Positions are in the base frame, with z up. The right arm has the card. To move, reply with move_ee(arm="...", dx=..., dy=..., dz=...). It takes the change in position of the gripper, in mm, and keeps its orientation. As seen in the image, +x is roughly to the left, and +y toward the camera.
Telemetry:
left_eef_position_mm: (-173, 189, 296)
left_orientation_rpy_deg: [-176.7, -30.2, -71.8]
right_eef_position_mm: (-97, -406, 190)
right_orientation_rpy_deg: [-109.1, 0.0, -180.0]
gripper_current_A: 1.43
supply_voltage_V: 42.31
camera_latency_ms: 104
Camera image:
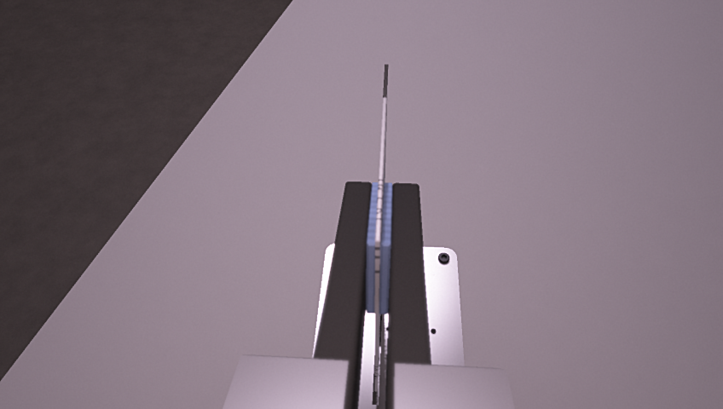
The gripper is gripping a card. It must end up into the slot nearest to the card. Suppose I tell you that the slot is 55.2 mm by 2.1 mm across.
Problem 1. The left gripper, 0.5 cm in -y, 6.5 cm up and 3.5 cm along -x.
move_ee(arm="left", dx=-35, dy=-5, dz=65)
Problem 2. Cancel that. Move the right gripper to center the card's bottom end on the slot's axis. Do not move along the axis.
move_ee(arm="right", dx=0, dy=0, dz=0)
